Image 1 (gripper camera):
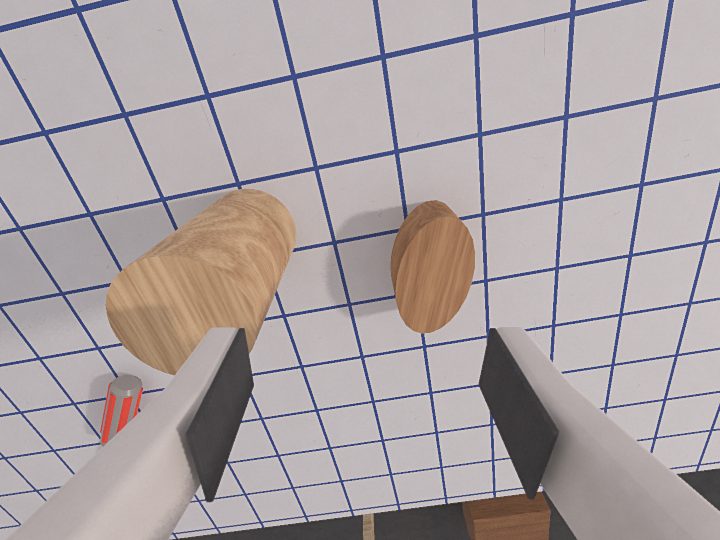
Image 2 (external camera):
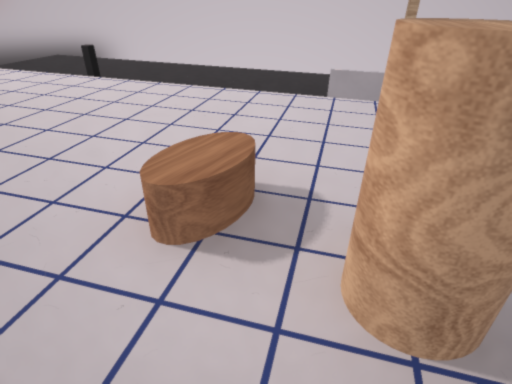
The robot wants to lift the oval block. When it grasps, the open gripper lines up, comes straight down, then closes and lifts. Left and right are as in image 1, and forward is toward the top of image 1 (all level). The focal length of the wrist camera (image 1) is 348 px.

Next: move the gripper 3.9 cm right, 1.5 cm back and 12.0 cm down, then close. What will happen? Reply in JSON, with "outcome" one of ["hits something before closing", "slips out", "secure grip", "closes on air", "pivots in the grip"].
{"outcome": "secure grip"}

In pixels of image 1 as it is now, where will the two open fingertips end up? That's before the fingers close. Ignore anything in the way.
(361, 254) and (477, 254)
